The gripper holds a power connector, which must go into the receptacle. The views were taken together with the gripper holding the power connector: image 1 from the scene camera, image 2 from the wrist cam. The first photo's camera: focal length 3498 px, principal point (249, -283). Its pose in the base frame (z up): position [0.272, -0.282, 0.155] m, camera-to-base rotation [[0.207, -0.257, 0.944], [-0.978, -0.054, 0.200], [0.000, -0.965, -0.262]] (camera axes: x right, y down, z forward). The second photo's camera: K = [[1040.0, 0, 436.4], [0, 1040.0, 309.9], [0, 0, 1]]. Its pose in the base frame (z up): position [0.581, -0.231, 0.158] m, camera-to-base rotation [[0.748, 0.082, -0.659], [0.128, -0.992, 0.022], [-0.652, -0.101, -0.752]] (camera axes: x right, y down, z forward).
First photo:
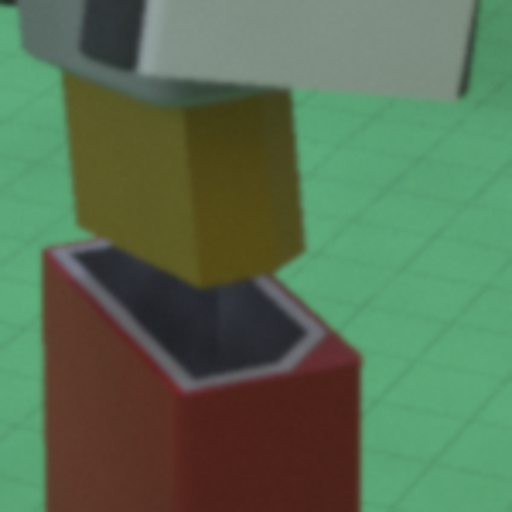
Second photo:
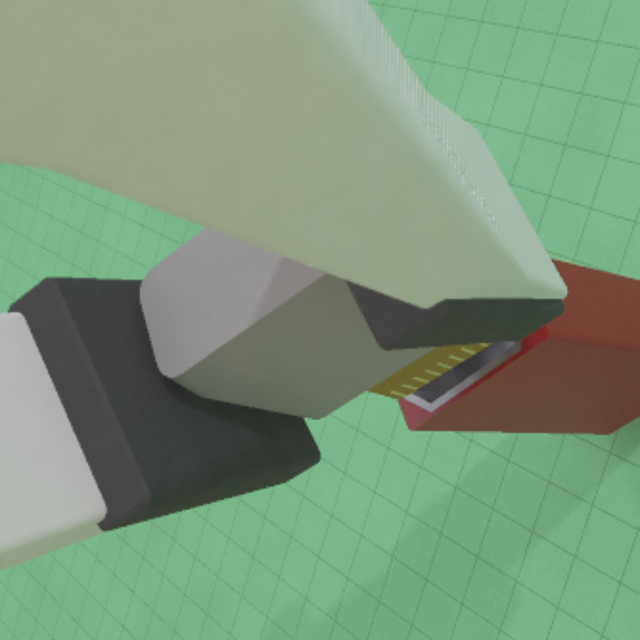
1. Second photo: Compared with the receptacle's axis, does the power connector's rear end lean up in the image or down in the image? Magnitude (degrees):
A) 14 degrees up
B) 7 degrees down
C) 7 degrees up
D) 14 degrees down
C
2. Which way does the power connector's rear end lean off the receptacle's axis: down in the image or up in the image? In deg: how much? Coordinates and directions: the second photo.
Up, 7 degrees
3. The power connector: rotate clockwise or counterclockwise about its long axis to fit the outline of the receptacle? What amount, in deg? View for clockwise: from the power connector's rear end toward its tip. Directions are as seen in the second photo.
Clockwise, 1 degree
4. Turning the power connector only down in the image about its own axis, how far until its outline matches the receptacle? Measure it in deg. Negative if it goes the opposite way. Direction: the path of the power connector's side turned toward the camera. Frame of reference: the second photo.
1
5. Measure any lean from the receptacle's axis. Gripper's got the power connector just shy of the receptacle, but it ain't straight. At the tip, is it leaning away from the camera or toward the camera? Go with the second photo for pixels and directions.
Away
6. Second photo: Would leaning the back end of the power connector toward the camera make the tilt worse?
Yes
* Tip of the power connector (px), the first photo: (198, 245)
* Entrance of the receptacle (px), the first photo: (196, 302)
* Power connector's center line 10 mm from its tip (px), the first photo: (184, 105)
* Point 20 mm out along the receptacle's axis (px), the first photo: (194, 33)
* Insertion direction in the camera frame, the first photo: [0.00, 0.96, 0.26]
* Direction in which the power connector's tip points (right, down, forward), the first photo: [0.09, 0.99, 0.10]
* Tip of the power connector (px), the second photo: (435, 340)
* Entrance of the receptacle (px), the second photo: (458, 341)
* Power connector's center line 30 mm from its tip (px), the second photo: (289, 288)
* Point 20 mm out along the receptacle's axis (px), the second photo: (351, 328)
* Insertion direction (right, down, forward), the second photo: [0.65, 0.10, 0.75]
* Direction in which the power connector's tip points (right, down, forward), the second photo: [0.52, 0.21, 0.83]
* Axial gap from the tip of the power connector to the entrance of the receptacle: 4.4 mm
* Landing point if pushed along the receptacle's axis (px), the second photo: (456, 343)
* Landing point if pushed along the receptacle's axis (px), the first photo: (198, 303)
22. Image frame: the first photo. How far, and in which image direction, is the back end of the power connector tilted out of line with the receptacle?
5° to the left
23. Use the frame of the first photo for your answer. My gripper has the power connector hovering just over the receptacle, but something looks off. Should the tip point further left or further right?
Further left.
